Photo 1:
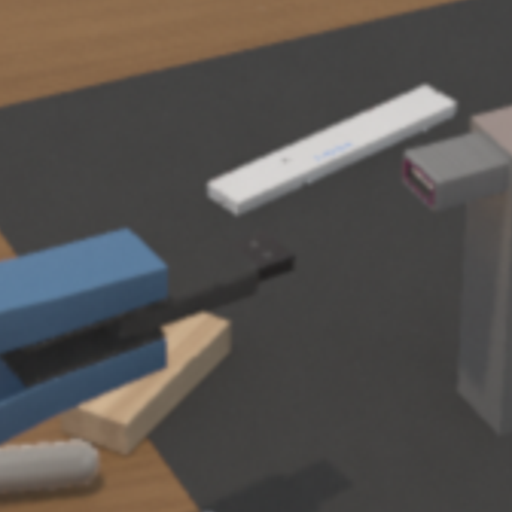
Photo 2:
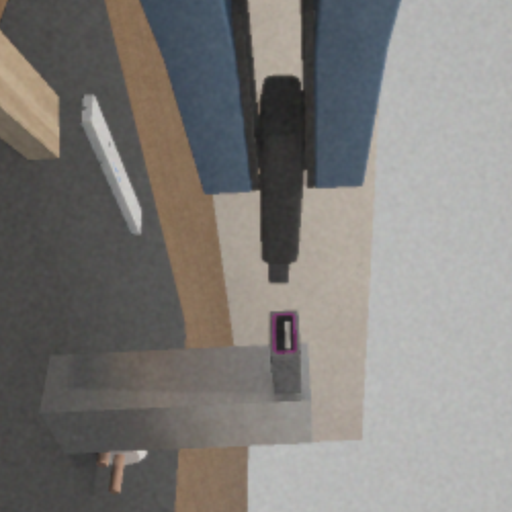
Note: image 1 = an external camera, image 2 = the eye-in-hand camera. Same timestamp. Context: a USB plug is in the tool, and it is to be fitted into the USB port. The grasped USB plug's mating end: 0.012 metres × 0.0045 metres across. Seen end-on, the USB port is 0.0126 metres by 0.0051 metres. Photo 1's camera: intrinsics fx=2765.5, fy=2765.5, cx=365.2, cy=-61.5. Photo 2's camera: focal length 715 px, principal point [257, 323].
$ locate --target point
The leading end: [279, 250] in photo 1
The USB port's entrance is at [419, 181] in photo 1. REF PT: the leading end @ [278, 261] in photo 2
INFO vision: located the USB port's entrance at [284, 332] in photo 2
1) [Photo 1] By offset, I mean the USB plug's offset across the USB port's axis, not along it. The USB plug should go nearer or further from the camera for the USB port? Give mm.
Further, 9.3 mm.
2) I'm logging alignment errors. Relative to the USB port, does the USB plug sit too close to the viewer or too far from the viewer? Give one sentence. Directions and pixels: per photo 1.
It sits too close to the viewer.
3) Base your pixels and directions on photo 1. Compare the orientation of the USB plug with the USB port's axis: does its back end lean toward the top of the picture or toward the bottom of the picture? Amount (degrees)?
down, 3°
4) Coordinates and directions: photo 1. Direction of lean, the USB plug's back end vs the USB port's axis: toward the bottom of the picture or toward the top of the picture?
down
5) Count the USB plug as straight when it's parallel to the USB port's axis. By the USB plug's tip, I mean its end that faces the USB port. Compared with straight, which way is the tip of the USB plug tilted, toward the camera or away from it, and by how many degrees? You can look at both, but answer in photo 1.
Away from the camera, 10°
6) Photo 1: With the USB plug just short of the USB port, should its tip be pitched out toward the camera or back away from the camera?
Out toward the camera
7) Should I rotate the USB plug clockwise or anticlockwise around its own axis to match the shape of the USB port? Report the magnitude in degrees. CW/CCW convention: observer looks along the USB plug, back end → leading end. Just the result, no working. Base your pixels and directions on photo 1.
anticlockwise, 1°
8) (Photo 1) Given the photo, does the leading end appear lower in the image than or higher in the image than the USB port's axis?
lower
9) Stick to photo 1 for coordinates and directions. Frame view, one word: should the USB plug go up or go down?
up
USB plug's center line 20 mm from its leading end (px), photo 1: [210, 275]
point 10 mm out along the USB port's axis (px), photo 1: [383, 191]
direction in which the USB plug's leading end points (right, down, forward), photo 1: [0.78, -0.22, 0.58]
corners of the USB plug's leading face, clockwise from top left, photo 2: [268, 240], [287, 239], [288, 284], [268, 284]
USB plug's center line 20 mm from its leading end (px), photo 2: [279, 210]
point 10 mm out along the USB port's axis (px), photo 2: [282, 312]
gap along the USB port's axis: 44.3 mm
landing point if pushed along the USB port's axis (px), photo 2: [286, 366]
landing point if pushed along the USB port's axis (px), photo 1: [442, 204]
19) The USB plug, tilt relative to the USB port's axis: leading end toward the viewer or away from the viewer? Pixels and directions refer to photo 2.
away
